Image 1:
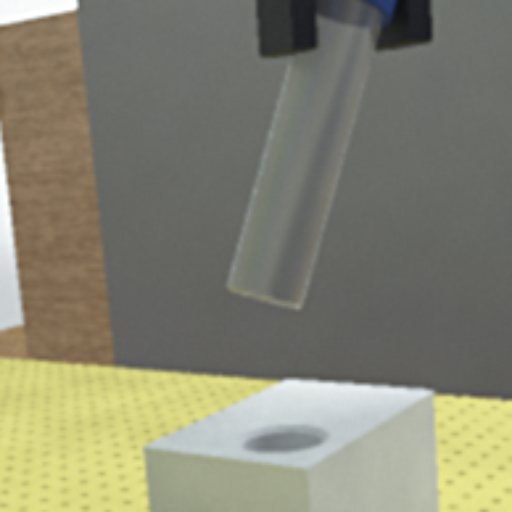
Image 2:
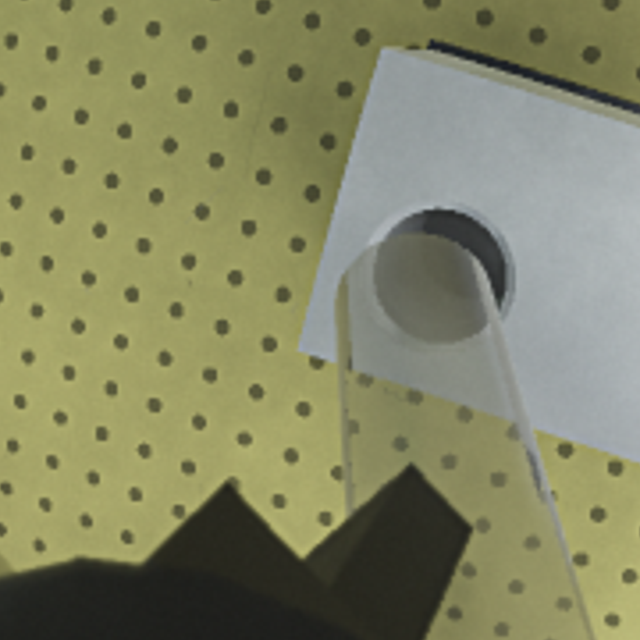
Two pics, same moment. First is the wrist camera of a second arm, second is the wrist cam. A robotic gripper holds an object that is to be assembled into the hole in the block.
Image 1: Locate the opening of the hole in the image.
(282, 438)
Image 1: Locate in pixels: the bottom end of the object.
(263, 299)
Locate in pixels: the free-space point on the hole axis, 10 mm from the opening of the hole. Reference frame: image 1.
(280, 408)
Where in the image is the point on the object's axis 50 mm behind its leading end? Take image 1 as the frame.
(305, 150)
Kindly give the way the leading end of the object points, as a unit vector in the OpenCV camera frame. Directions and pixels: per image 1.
[-0.27, 0.96, 0.02]
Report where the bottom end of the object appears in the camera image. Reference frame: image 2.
(413, 302)
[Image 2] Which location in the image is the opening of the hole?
(437, 278)
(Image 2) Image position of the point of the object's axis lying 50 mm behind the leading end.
(444, 486)
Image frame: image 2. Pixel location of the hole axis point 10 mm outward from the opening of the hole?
(427, 287)
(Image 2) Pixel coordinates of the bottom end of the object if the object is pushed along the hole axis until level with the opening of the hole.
(463, 258)
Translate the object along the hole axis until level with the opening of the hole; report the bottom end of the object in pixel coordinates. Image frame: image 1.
(274, 433)
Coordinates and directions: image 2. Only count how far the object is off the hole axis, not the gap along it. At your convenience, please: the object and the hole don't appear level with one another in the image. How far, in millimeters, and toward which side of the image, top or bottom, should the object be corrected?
Toward the bottom, 3.9 mm
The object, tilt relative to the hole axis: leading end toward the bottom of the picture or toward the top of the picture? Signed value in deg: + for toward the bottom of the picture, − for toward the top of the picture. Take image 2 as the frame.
-16.8
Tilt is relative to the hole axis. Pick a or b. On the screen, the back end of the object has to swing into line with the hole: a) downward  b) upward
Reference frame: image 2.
b
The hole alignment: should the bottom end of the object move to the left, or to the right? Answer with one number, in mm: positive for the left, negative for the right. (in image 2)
5.3
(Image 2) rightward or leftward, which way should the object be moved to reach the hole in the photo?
leftward
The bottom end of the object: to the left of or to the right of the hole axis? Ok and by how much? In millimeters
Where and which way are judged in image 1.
Left, 2.5 mm
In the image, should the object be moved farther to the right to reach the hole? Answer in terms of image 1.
Yes
